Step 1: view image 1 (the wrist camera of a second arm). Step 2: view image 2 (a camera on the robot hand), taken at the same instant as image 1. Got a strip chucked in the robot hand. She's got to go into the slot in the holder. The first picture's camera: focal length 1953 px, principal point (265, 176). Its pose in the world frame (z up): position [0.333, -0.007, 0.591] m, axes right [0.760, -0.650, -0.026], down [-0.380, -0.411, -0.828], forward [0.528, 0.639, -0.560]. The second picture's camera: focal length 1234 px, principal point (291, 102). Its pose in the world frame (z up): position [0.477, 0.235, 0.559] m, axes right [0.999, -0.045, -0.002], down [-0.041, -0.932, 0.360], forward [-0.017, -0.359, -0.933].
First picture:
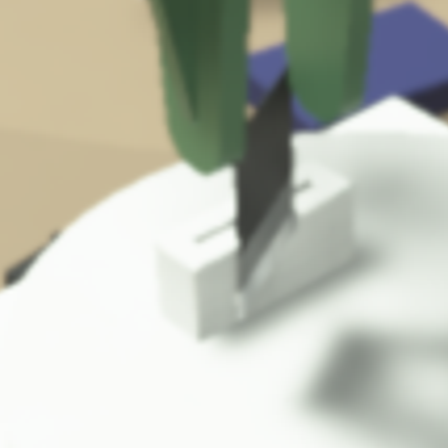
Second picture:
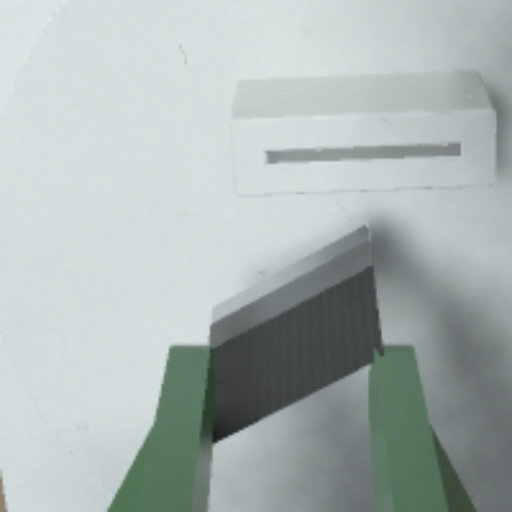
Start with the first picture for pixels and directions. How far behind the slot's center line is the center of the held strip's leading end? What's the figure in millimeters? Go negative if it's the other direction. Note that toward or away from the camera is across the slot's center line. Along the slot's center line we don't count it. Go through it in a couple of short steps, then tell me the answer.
The first picture: leading end at (268, 270), slot at (255, 210)
The second picture: leading end at (289, 268), slot at (363, 154)
Let g be the gap along the axis, d the offset away from the first picture's camera, and s the offset to the right in the first picture
s ≈ 1.6 mm
In the first picture it looks -8.4 mm out along the axis: 0.82 g + 0.57 d = -8.4
In the second picture it looks 12.5 mm out along the axis: 0.4 g - 0.65 d + 0.65 s = 12.5
Solving: g = 1.4 mm, d = -16.8 mm
=> -16.8

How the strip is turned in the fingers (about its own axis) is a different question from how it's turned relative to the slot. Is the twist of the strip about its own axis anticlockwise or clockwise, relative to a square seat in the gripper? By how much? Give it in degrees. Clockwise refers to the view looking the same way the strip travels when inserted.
Anticlockwise, 31°

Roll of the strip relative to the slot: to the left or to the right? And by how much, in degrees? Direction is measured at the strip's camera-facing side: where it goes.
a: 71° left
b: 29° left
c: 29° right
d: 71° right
c

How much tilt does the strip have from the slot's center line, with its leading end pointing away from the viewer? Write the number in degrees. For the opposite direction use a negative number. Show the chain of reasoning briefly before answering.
Leading end at (268, 270)
20 mm back along its center line: (264, 151)
If it were straight, that would be at (264, 151)
The difference has a component of 0.0 px toward the viewer
At about 4.07 px/mm, that's 0.0 / 4.07 = 0.0 mm
Its back end leans asin(0.0 / 20) = 0° that way
=> 0

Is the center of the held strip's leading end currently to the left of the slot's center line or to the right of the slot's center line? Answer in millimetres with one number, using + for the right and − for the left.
1.6

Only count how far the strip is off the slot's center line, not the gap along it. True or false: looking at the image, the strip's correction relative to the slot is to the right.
False
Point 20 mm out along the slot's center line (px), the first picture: (251, 95)
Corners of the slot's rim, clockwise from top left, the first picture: (191, 239), (309, 178), (316, 183), (198, 243)
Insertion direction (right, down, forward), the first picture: [0.03, 0.83, 0.56]
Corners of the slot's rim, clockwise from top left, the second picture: (266, 152), (460, 144), (460, 156), (267, 164)
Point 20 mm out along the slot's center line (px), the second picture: (373, 231)
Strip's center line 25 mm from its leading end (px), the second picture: (288, 386)
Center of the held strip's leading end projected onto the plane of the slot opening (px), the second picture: (289, 262)
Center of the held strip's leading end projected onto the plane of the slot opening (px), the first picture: (268, 278)
